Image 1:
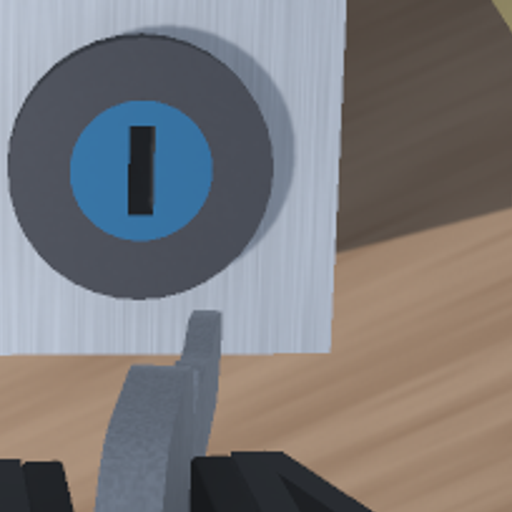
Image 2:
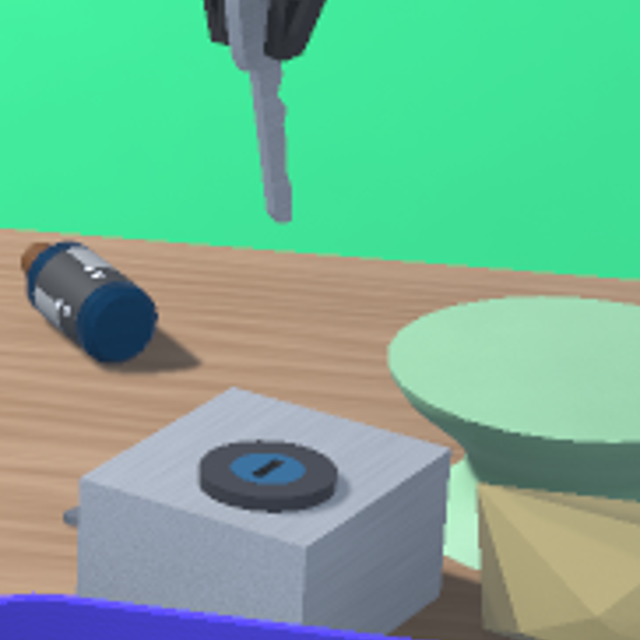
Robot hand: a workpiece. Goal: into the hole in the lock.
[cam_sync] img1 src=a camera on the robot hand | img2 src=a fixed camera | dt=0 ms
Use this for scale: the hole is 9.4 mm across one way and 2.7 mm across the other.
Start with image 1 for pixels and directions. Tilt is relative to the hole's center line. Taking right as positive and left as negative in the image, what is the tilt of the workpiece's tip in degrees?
11°
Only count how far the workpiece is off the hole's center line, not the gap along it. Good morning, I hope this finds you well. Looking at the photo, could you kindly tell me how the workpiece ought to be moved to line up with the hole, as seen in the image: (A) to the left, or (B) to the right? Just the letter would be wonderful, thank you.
A
